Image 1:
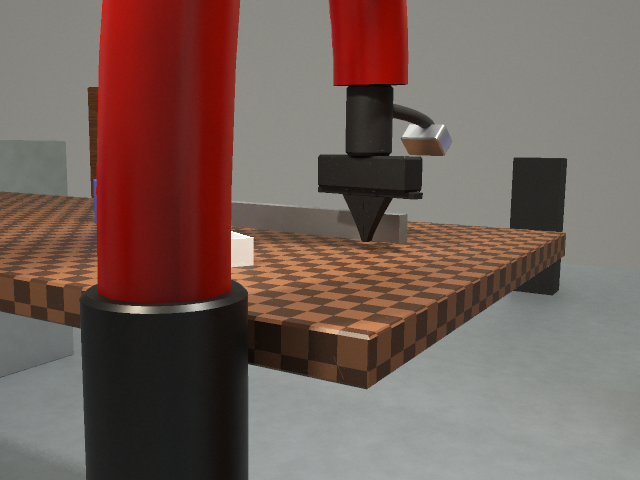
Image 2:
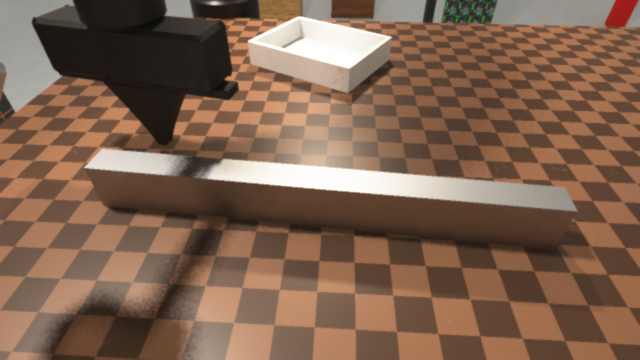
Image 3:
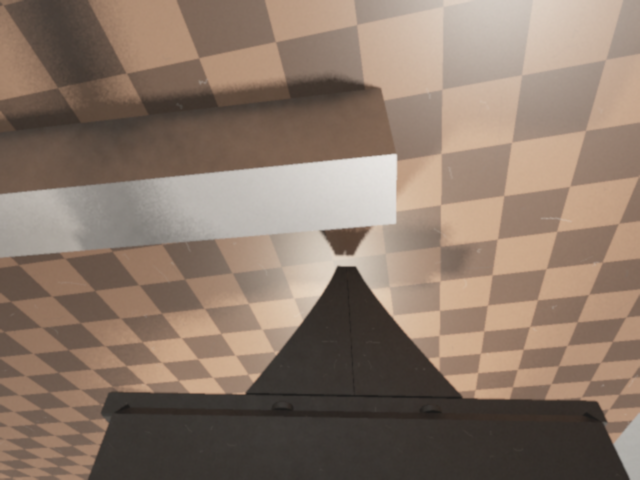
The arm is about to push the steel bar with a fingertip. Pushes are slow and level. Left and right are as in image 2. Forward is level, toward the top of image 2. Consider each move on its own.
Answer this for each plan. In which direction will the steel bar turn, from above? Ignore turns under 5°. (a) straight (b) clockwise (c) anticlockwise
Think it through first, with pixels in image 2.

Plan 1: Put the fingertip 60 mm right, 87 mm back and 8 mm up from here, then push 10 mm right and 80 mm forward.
Center of mass: [318, 197]
Path: [225, 226] to [262, 138]
Looking along the push, its line passes 45 mm left of the center of mass.
Pushing on the left turns it clockwise.
Answer: b

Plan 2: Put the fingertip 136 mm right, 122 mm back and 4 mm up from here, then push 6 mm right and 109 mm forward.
Center of mass: [318, 197]
Path: [378, 290] to [369, 149]
Looking along the push, its line passes 31 mm right of the center of mass.
Pushing on the right turns it counterclockwise.
Answer: c

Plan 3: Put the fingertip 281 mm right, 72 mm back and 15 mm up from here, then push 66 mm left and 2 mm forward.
Center of mass: [318, 197]
Path: [637, 198] to [514, 195]
Looking along the push, its line passes 1 mm left of the center of mass.
That leaves almost no lever to turn it.
Answer: a
